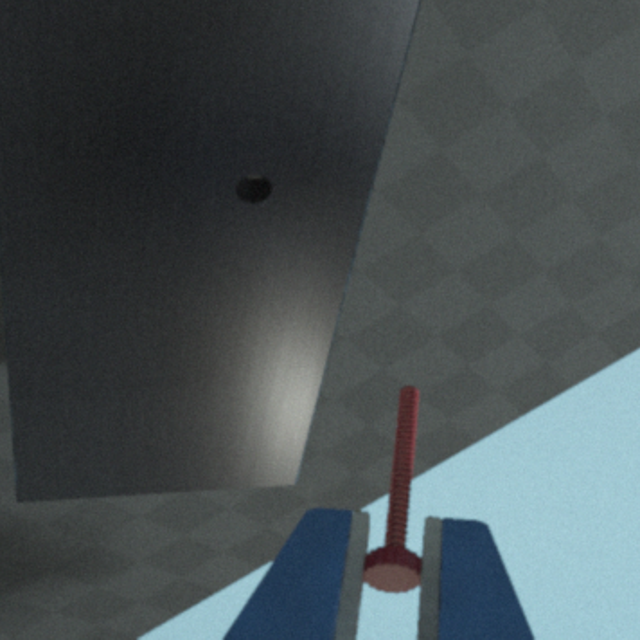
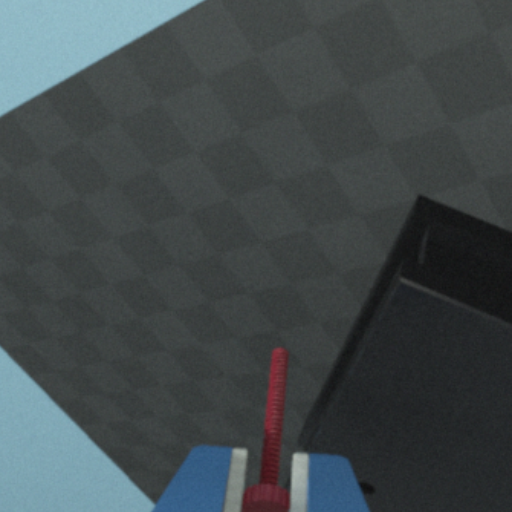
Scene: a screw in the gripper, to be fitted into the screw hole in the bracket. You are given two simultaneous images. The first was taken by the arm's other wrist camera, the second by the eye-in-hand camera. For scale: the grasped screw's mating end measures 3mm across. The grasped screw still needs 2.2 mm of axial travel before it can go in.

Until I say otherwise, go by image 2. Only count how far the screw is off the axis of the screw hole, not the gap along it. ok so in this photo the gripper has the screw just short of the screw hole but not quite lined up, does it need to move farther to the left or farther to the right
farther to the right
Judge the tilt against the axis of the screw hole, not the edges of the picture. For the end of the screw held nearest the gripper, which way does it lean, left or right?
right
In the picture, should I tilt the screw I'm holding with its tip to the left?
No
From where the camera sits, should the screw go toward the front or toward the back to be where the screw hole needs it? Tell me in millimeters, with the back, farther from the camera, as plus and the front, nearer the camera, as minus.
+37.5 mm
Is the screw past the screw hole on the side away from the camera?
No
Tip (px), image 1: [409, 391]
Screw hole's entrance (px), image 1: [254, 189]
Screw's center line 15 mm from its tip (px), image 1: [400, 491]
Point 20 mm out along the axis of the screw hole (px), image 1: [250, 324]
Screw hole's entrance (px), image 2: [365, 488]
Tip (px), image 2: [280, 352]
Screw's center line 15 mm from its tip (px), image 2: [272, 437]
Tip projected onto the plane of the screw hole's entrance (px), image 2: [284, 342]
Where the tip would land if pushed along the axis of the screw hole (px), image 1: [407, 378]
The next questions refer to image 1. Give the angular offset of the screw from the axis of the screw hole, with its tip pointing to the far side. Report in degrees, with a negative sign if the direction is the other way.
1
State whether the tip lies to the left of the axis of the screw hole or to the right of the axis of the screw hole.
Right
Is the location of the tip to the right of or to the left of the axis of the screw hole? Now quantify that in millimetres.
17.1 mm right
